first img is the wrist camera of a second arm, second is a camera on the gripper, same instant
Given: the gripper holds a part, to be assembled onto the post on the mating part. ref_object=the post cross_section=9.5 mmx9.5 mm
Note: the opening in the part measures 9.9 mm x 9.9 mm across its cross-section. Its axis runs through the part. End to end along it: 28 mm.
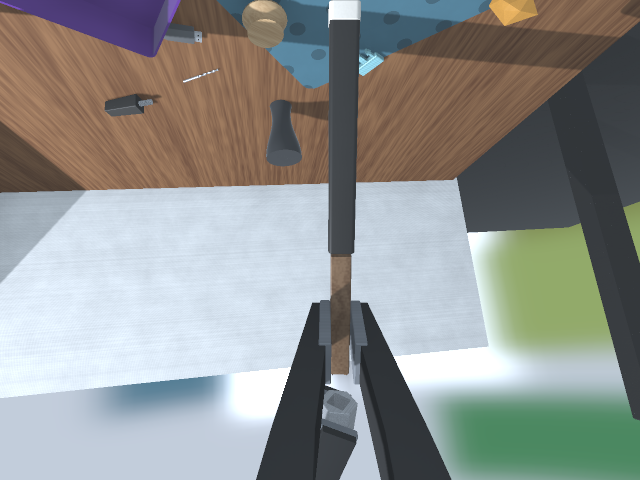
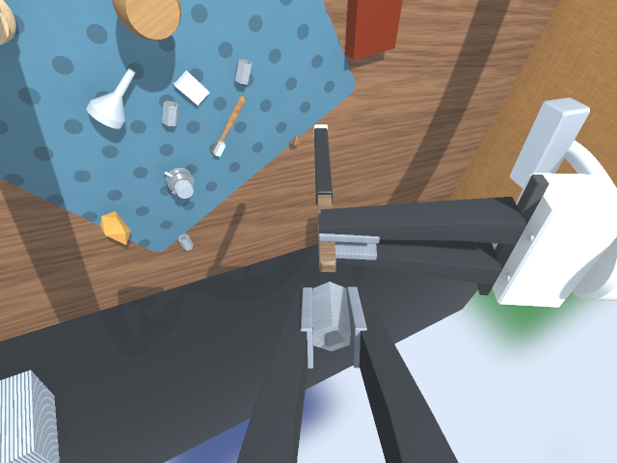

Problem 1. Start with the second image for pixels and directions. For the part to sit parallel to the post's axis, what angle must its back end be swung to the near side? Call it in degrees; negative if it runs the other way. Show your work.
Leading end at (329, 294)
20 mm back along its center line: (331, 325)
If it were straight, that would be at (330, 327)
The difference has a component of 2.4 px to the near side
At about 1.1 px/mm, that's 2.4 / 1.1 = 2.2 mm
Its back end leans asin(2.2 / 20) = 6° that way, so its leading end points to the far side
Final answer: -6
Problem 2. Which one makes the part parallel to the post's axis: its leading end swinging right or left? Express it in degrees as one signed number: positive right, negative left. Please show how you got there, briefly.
Leading end at (329, 294)
20 mm back along its center line: (331, 325)
If it were straight, that would be at (330, 327)
The difference has a component of 0.2 px right
At about 2.05 px/mm, that's 0.2 / 2.05 = 0.1 mm
Its back end leans asin(0.1 / 20) = 0° that way
Final answer: 0
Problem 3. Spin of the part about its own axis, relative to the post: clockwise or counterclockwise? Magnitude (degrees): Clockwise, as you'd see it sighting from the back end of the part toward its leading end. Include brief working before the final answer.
Across its leading end, its midline runs from (313, 300) to (345, 288)
Matched to the post, that would run from (311, 294) to (347, 294)
So it's rolled about 30° counterclockwise
Final answer: counterclockwise, 30 deg
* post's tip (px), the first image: (339, 370)
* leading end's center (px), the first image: (338, 401)
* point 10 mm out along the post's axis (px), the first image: (338, 387)
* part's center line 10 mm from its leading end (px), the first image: (336, 417)
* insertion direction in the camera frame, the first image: [0.00, -0.96, -0.26]
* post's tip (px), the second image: (327, 268)
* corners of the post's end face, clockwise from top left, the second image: (320, 264), (334, 263), (334, 272), (320, 273)
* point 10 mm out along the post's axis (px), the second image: (328, 282)
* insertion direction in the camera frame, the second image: [0.00, -0.69, 0.72]
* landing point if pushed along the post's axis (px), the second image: (327, 268)
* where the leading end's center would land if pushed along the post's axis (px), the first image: (339, 370)
